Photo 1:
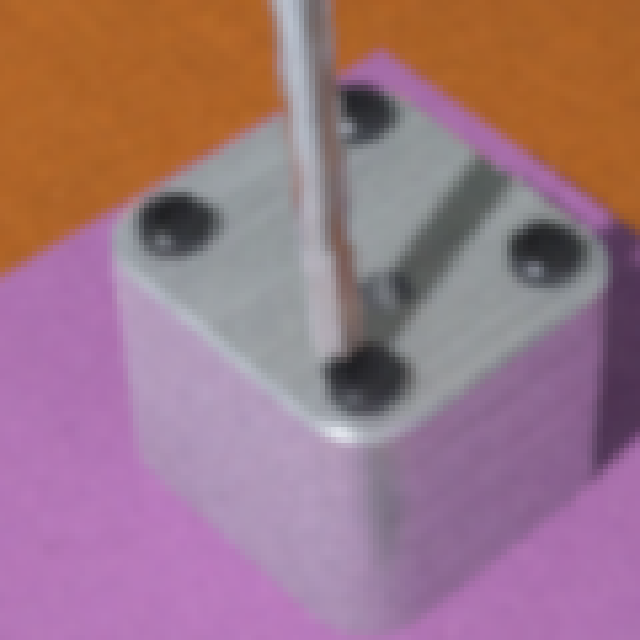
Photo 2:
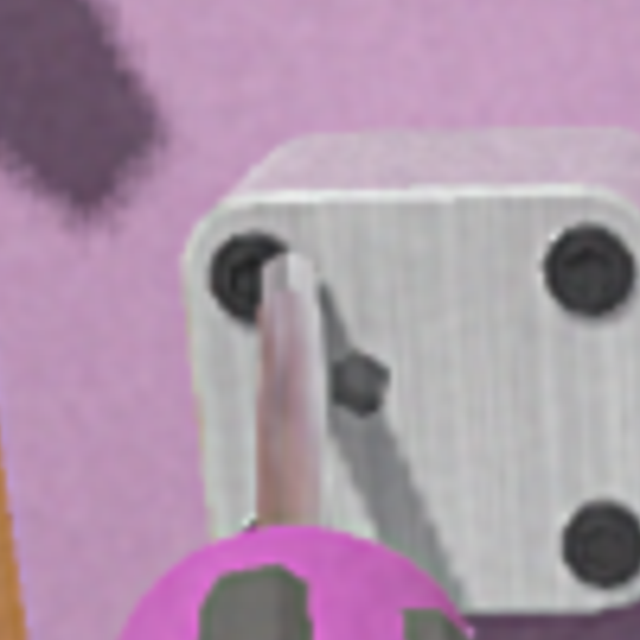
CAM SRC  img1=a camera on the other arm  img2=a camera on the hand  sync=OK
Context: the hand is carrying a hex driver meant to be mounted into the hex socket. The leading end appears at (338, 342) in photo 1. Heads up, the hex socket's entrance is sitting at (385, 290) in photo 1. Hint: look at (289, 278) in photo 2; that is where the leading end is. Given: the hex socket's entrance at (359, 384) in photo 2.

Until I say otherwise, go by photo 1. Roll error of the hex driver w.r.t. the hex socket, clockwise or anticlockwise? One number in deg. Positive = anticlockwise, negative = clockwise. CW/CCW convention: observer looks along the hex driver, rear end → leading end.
0

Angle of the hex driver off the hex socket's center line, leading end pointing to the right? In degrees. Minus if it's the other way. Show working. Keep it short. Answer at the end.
Leading end at (338, 342)
20 mm back along its center line: (313, 123)
If it were straight, that would be at (331, 153)
The difference has a component of 17.6 px to the left
At about 14.08 px/mm, that's 17.6 / 14.08 = 1.2 mm
Its rear end leans asin(1.2 / 20) = 3° that way, so its leading end points to the right
=> 3

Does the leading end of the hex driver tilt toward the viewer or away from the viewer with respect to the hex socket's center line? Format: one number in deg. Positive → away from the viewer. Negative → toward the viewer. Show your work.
If it were straight, the hex driver would be seen about 42° from end-on
It's seen about 52° from end-on
Its rear end leans 52 - 42 = 10° away from the viewer, so its leading end points toward the viewer
=> -10

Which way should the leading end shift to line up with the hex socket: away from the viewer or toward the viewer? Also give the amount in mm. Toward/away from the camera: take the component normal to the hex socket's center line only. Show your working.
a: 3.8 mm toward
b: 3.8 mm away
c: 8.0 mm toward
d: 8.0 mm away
Photo 1: leading end at (338, 342), hex socket at (385, 290)
Photo 2: leading end at (289, 278), hex socket at (359, 384)
Let g be the gap along the axis, d the offset away from photo 1's camera, and s the offset to the right in photo 1
s ≈ -3.7 mm
In photo 1 it looks -3.9 mm out along the axis: 0.69 g + 0.73 d + 0.01 s = -3.9
In photo 2 it looks -7.7 mm across the axis (right is positive): 1.0 d - 0.09 s = -7.7
Solving: g = 2.9 mm, d = -8.0 mm
=> d

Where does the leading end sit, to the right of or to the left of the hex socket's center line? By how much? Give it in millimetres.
left, 3.7 mm

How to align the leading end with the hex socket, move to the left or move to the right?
right
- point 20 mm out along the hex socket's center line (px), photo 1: (382, 105)
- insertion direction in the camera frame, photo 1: [-0.06, 0.72, 0.69]
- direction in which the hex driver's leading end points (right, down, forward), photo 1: [0.02, 0.83, 0.56]
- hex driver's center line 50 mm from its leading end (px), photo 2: (294, 534)
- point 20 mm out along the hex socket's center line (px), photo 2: (311, 460)
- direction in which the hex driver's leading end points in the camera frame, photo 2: [-0.15, -0.46, 0.88]
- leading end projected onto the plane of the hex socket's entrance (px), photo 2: (296, 270)
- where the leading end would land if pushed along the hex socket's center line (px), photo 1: (339, 367)

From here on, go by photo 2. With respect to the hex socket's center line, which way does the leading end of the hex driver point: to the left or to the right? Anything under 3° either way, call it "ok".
left

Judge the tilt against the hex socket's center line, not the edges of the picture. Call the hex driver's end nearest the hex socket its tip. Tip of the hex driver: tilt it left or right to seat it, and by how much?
Right by 10°
